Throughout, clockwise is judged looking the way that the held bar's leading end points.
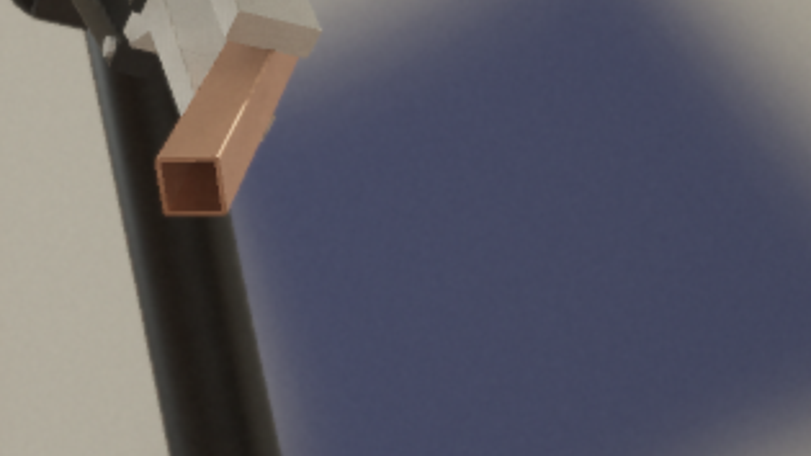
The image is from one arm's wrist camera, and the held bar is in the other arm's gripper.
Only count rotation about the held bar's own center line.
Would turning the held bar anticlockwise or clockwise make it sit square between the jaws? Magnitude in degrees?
Anticlockwise, 31°

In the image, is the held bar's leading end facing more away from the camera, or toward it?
Toward

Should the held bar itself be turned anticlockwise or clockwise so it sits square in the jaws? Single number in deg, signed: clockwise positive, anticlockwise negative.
-31
